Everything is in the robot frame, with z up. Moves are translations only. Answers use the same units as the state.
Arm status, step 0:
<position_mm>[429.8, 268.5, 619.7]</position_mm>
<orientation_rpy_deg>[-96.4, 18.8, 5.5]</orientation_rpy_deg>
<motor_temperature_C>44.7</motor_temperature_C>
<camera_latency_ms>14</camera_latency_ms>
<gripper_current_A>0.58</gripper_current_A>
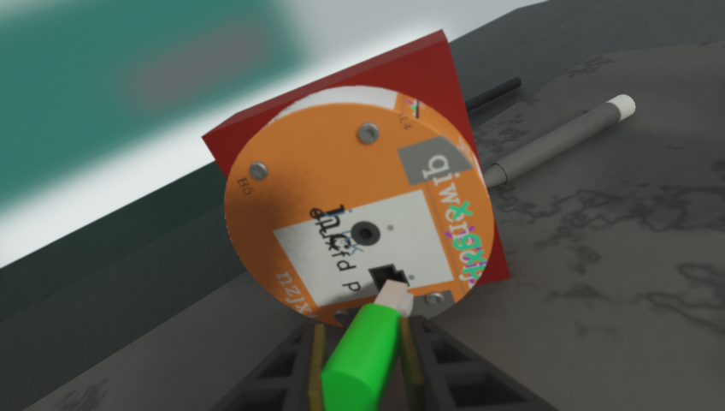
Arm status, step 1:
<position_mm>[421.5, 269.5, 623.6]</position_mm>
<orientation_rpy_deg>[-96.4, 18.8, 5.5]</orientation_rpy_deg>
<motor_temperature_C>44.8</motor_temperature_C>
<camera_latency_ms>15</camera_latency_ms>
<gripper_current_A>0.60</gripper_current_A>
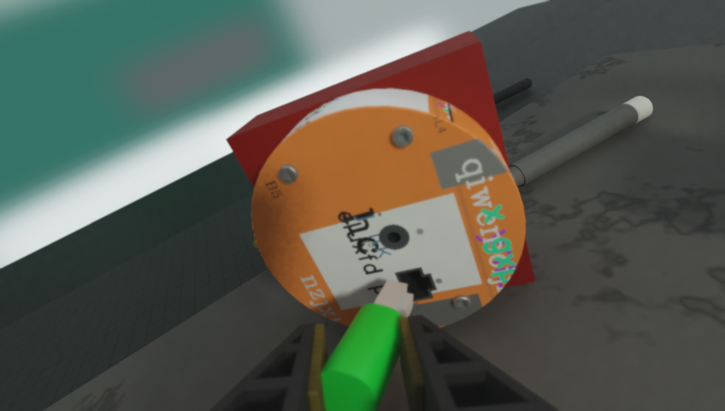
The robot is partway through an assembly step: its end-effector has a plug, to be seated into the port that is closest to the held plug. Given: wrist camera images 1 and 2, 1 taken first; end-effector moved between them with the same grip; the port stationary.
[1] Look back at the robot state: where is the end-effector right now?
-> [421.5, 269.5, 623.6]
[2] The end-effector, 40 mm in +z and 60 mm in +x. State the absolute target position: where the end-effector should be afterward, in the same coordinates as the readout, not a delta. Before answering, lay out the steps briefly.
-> Now at [421.5, 269.5, 623.6]
Move by [60.0, 0.0, 40.0]
x: 421.5 + 60.0 = 481.5
y: 269.5 + 0.0 = 269.5
z: 623.6 + 40.0 = 663.6
=> [481.5, 269.5, 663.6]
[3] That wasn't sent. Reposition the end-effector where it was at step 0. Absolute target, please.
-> [429.8, 268.5, 619.7]
